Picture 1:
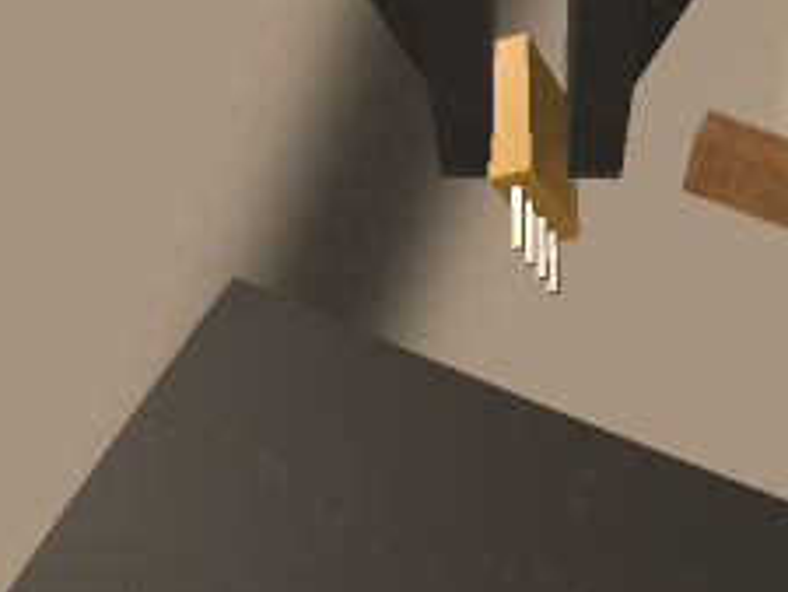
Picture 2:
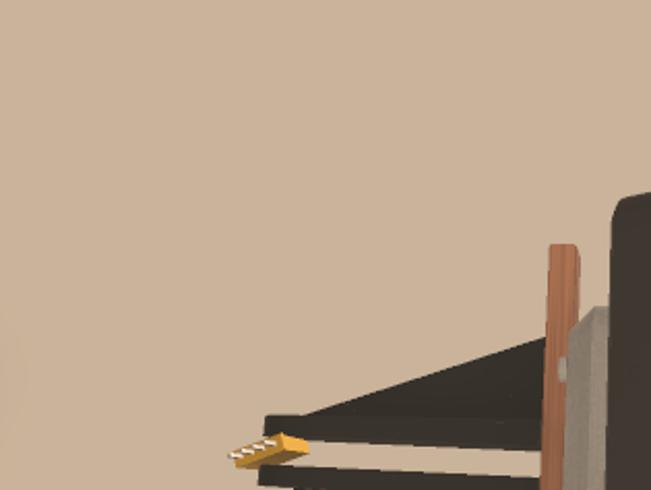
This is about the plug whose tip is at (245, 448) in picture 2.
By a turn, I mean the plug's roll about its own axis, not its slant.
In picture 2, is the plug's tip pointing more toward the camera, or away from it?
toward
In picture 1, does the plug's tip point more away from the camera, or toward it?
toward
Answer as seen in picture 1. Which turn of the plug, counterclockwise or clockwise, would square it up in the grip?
clockwise
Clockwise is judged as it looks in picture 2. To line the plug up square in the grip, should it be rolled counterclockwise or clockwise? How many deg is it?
clockwise, 22 degrees
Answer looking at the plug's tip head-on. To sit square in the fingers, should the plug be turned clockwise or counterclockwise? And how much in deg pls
clockwise, 22 degrees
